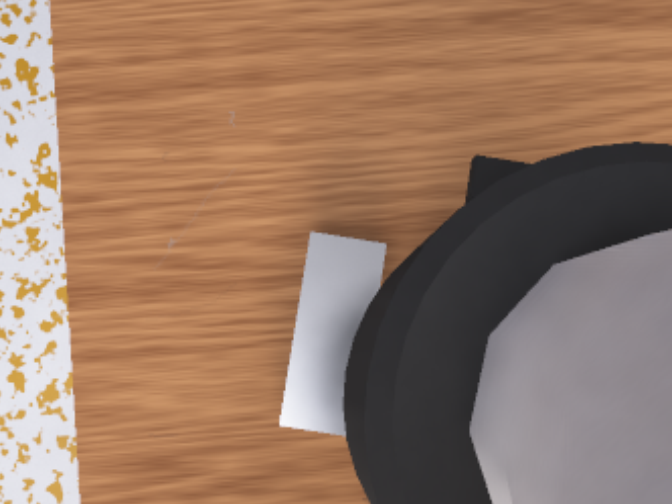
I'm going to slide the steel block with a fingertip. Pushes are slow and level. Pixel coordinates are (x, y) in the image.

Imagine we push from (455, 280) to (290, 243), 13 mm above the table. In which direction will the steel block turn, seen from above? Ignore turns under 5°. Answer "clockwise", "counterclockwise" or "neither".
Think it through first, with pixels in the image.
In the image, it goes mostly left.
The center of mass is at (331, 335).
The push's line passes above the center of mass.
Pushing left, above the center of mass, turns it counterclockwise.
Answer: counterclockwise
